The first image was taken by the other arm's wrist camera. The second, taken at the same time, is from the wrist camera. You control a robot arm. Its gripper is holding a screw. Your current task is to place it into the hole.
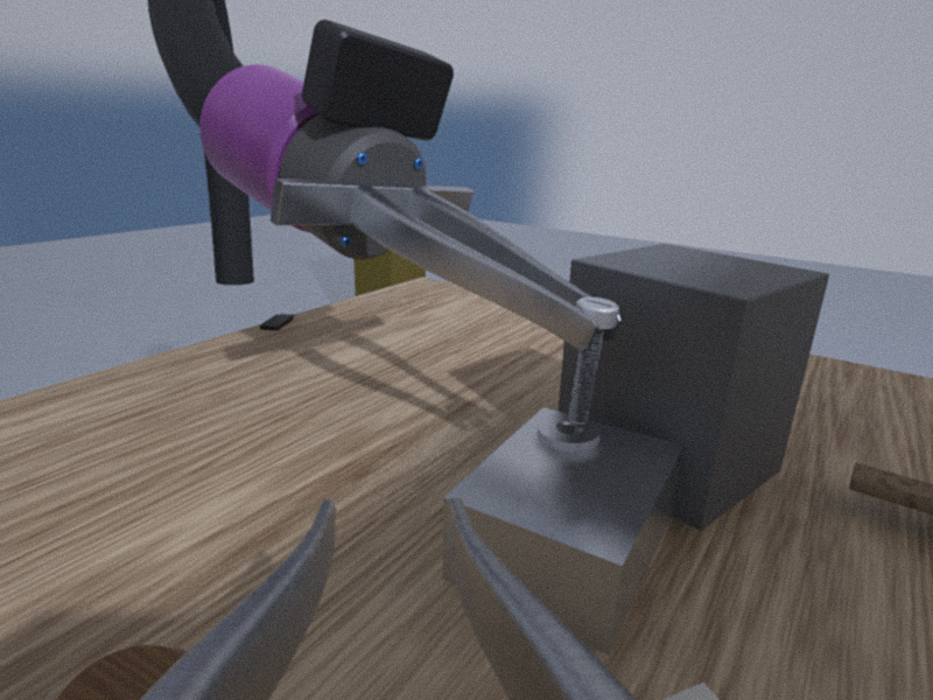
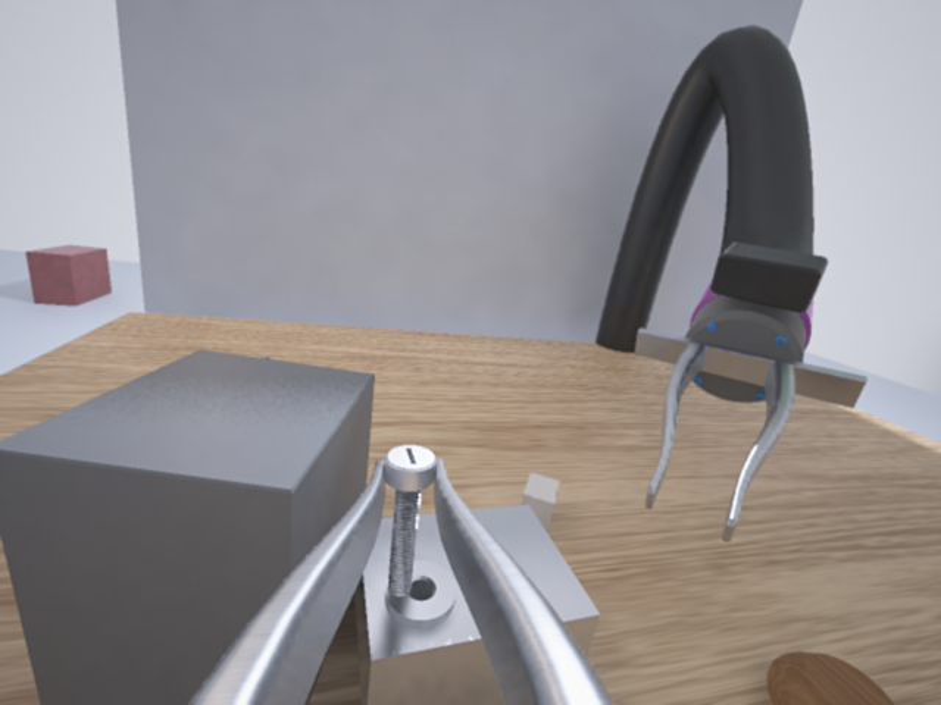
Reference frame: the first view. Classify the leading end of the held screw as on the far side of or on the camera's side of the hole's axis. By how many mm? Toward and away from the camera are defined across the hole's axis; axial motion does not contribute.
6.6 mm to the far side

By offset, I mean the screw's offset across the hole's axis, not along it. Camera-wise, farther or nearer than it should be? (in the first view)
Farther

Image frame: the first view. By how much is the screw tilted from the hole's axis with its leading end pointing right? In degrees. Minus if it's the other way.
-4

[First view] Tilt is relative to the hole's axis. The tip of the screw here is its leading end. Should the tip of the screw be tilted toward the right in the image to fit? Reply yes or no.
yes

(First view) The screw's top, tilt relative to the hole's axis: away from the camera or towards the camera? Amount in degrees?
1 deg towards
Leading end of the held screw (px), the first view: (577, 419)
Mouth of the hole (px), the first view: (568, 427)
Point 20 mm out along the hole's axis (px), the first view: (573, 380)
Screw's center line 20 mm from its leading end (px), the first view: (585, 373)
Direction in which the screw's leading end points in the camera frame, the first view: [-0.09, 0.92, 0.38]
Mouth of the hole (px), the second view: (421, 587)
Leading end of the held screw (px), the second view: (399, 587)
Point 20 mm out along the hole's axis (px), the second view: (427, 539)
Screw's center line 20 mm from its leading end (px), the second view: (404, 535)
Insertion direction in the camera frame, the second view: [-0.14, 0.94, 0.30]
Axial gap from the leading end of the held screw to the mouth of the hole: 0.6 mm
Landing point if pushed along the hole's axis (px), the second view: (399, 589)
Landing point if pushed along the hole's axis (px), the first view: (577, 421)

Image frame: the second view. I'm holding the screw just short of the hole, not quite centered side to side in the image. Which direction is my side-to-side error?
Leftward.

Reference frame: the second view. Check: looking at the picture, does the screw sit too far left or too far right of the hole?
Too far left

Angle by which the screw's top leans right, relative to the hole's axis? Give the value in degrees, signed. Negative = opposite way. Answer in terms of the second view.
-1
